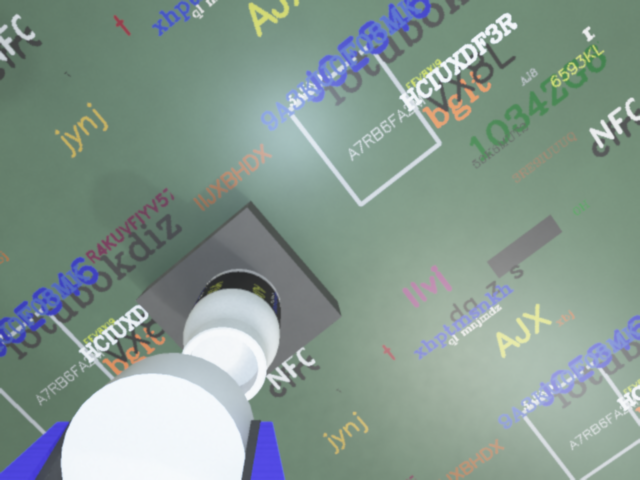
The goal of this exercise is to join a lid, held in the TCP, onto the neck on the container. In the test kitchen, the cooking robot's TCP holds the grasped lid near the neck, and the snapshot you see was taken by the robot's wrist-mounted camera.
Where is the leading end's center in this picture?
(175,431)
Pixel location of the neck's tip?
(222,368)
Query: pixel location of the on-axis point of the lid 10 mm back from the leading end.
(161,451)
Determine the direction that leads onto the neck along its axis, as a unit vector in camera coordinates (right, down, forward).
[-0.05, -0.21, 0.98]
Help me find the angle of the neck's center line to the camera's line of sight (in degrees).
27
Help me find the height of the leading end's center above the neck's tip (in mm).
67.2
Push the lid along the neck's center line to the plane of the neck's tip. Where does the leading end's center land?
(217,320)
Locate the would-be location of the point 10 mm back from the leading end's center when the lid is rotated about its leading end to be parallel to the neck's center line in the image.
(164,459)
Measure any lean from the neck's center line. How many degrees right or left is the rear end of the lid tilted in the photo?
6° left.
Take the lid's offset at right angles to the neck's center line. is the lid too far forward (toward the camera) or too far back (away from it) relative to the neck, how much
too far forward, 16.4 mm
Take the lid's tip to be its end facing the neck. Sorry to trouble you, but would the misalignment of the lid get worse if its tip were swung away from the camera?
Yes
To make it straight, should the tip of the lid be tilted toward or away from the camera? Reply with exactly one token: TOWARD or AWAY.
TOWARD
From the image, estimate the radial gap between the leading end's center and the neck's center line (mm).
17.8
